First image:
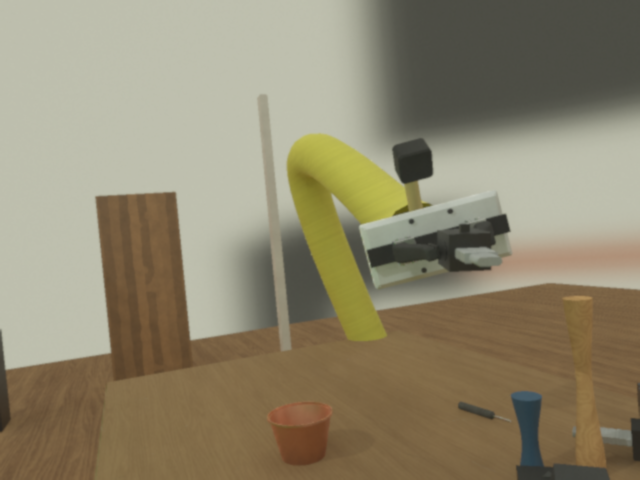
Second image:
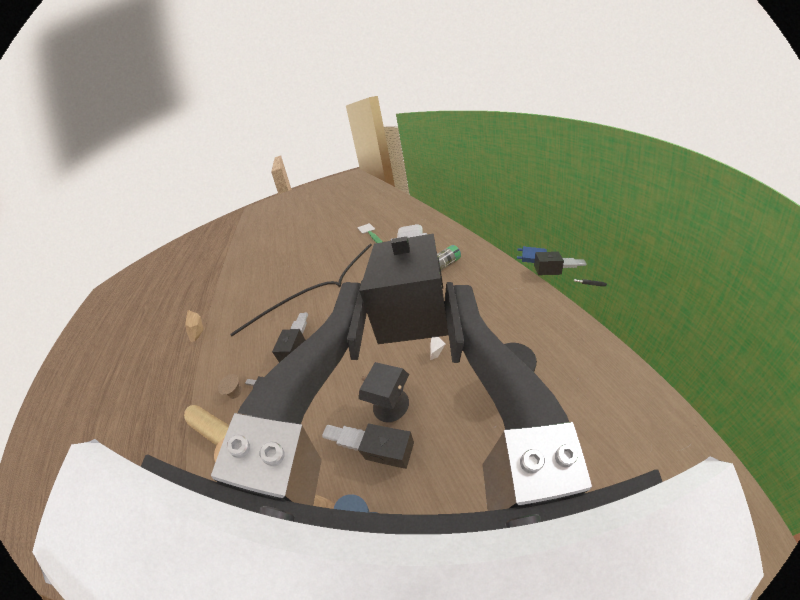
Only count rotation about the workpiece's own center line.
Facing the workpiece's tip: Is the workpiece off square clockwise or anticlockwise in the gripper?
clockwise
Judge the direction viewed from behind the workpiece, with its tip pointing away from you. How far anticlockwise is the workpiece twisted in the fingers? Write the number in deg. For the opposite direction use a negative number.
12
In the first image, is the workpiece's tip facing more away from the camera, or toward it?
toward
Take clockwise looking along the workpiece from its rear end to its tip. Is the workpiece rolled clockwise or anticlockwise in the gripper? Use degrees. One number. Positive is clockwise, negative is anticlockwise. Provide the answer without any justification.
-12
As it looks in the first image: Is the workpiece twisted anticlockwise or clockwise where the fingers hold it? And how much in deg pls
12° clockwise
